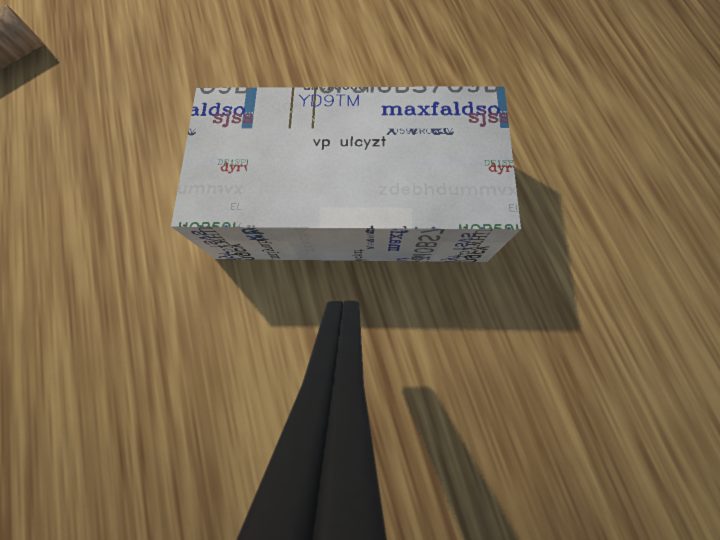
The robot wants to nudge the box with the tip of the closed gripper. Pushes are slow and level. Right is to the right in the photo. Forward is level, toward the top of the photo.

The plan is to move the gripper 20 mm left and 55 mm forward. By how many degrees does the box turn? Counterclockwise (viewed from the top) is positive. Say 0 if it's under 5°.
-18
